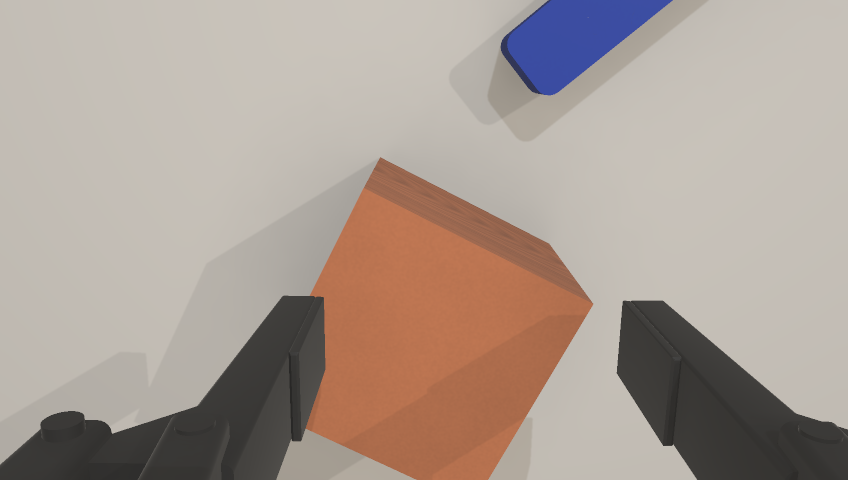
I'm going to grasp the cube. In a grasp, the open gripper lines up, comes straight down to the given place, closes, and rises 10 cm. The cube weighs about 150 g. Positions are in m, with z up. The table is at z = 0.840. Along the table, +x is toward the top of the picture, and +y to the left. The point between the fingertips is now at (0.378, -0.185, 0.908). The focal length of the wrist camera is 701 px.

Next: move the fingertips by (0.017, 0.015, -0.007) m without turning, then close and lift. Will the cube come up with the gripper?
No
